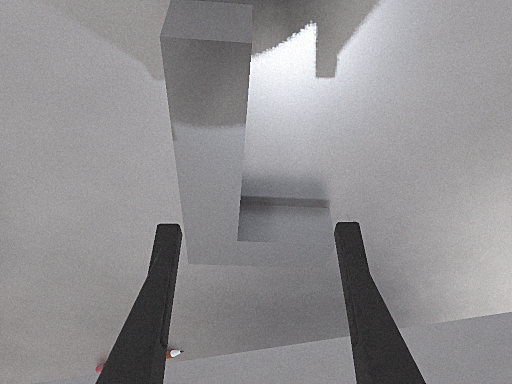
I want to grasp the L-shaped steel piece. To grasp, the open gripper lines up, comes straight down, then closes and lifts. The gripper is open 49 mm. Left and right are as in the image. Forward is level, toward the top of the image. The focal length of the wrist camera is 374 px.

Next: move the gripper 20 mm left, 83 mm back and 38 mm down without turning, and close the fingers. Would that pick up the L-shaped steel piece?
No.

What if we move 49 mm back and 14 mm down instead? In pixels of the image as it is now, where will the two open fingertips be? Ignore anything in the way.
[202, 263] and [312, 262]

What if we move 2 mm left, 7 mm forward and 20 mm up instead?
[161, 278] and [341, 276]

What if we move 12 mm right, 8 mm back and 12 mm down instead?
[221, 213] and [359, 212]
